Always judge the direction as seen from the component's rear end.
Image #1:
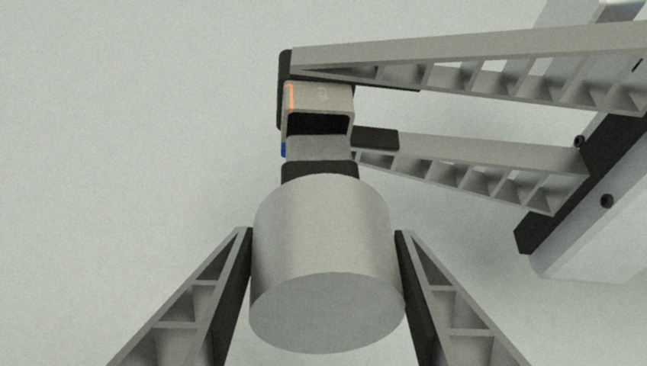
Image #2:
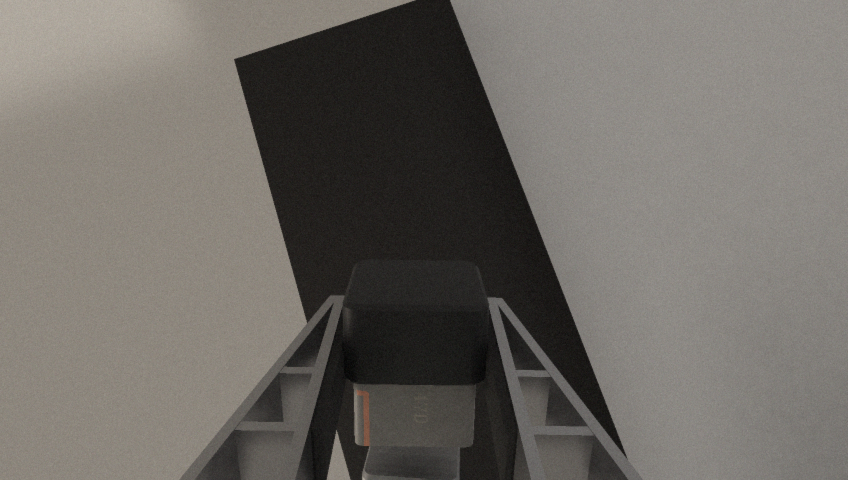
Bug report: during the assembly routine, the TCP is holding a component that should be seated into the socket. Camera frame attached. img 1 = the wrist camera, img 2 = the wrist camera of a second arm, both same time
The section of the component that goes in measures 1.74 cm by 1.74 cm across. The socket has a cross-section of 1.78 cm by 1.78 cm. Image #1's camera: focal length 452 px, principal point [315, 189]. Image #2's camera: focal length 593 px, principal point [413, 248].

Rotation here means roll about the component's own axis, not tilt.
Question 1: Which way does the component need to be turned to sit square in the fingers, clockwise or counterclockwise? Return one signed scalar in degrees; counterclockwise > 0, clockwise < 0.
2
